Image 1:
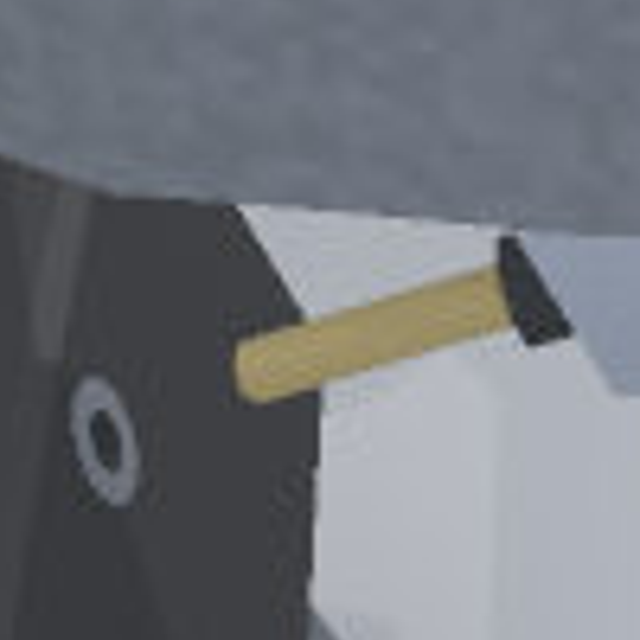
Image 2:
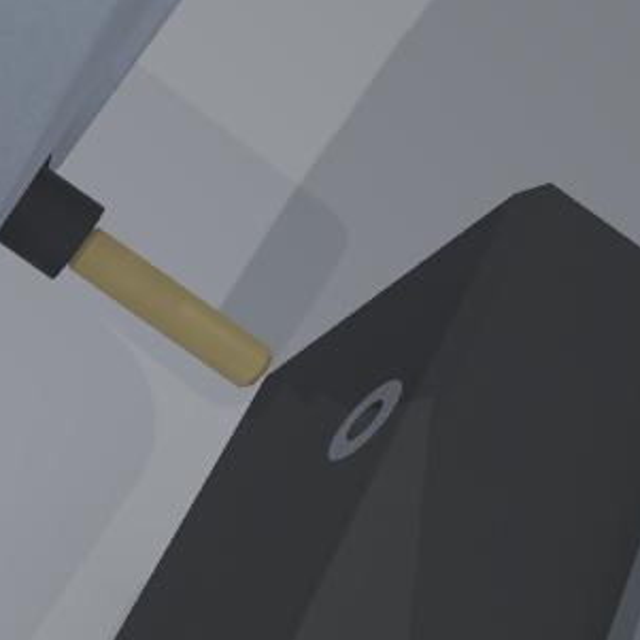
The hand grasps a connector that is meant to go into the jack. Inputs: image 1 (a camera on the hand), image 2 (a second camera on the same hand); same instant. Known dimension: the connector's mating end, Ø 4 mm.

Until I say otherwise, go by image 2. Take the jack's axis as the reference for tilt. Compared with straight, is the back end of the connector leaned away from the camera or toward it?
Toward the camera
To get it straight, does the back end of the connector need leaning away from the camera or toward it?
Away from the camera
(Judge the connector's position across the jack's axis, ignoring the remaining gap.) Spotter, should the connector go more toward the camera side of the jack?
No
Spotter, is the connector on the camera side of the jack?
Yes
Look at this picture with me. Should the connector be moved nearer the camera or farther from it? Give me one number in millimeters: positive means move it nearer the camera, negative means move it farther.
-1.7 mm
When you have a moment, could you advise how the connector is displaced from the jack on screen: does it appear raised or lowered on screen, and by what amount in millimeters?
Lowered, 1.8 mm
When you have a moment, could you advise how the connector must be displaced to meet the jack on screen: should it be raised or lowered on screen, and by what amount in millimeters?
Raised, 1.8 mm
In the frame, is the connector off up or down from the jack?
down
